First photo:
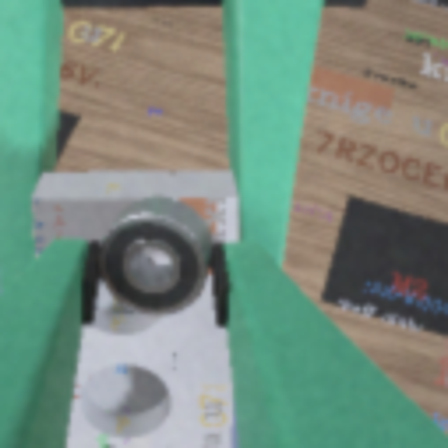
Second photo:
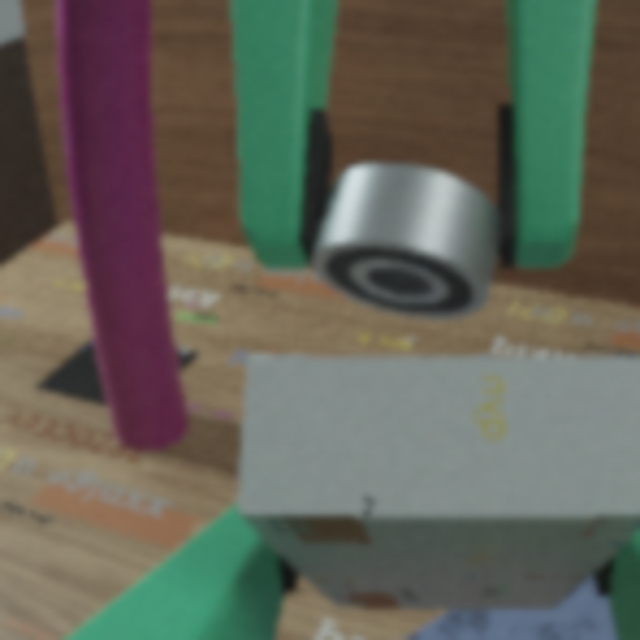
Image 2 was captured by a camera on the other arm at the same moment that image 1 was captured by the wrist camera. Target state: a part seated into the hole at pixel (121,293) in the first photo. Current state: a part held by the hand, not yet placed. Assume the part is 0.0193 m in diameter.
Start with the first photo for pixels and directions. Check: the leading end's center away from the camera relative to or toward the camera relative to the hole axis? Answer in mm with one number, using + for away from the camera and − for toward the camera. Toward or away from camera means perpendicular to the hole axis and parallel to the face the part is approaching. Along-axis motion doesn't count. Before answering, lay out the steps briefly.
The first photo: leading end at (161, 246), hole at (121, 293)
The second photo: leading end at (399, 282), hole at (473, 414)
Let g be the gap along the axis, d the offset away from the first photo's camera, and s the offset to the right in the first photo
s ≈ 7.1 mm
In the first photo it looks -9.2 mm out along the axis: 0.46 g + 0.89 d - 0.04 s = -9.2
In the second photo it looks 14.1 mm out along the axis: 0.96 g - 0.29 d - 0.01 s = 14.1
Solving: g = 10.2 mm, d = -15.3 mm
Answer: -15.3
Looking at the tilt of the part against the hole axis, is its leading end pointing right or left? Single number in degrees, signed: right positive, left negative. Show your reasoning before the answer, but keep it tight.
Leading end at (161, 246)
10 mm back along its center line: (150, 269)
If it were straight, that would be at (161, 270)
The difference has a component of 11.1 px left
At about 5.92 px/mm, that's 11.1 / 5.92 = 1.9 mm
Its tail end leans asin(1.9 / 10) = 11° that way, so its leading end points right
Answer: 11
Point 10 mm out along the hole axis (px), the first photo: (118, 317)
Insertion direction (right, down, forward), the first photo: [0.00, -0.26, 0.97]
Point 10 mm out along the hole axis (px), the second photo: (473, 334)
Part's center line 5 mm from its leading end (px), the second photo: (409, 241)
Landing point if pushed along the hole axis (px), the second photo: (397, 373)
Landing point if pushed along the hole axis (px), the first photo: (161, 224)
